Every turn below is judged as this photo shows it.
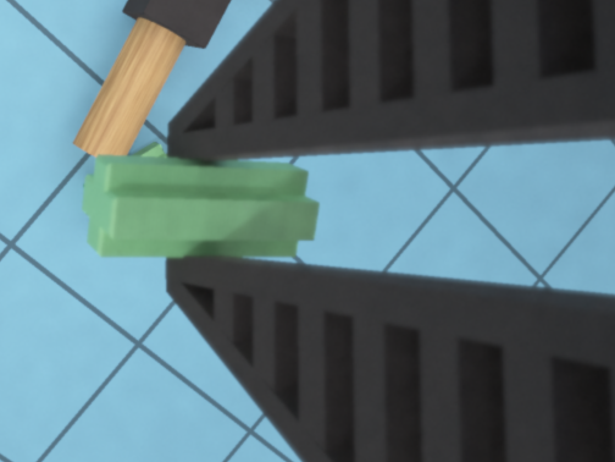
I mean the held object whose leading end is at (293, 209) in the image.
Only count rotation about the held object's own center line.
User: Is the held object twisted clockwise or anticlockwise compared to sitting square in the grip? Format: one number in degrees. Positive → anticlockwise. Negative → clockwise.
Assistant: -15
